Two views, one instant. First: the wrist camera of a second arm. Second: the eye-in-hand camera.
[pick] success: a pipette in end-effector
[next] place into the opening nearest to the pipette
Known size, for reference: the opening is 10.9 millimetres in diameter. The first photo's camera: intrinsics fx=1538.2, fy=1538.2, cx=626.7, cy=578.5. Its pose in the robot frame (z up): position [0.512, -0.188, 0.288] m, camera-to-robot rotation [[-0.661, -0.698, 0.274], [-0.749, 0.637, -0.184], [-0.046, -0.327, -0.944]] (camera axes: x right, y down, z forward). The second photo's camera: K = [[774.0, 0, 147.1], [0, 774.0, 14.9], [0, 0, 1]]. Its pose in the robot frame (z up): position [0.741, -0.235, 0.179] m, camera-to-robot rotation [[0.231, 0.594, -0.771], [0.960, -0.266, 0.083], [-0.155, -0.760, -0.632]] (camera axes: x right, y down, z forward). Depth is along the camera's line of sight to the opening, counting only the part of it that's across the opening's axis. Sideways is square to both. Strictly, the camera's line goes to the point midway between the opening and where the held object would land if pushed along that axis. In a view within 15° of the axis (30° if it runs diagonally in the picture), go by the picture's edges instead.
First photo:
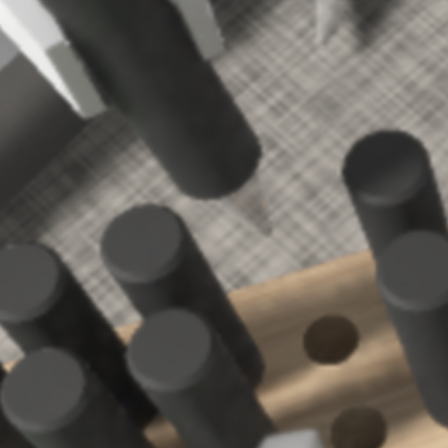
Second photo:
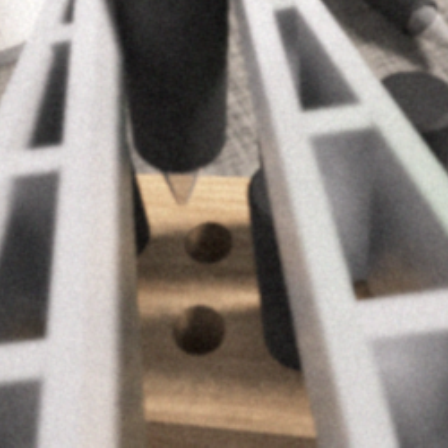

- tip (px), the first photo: (266, 232)
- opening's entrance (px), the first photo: (331, 340)
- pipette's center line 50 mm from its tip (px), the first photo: (121, 21)
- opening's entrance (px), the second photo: (198, 329)
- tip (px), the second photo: (182, 200)
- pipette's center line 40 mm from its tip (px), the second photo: (174, 41)
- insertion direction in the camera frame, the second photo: [0.16, 0.76, 0.63]
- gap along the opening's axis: 41 mm
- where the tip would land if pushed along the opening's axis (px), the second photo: (208, 323)
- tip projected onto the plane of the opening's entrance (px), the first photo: (324, 349)
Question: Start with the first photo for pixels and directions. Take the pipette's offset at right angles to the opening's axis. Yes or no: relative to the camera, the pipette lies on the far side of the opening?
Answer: No
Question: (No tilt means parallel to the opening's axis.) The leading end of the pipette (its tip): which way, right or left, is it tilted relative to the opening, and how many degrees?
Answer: Right, 5.6°
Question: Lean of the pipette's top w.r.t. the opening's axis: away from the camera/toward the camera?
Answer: away
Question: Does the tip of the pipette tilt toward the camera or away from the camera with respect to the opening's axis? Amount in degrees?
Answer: toward, 5.6 degrees
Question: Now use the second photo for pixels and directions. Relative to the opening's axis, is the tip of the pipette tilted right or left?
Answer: left
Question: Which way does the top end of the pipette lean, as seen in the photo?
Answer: Right
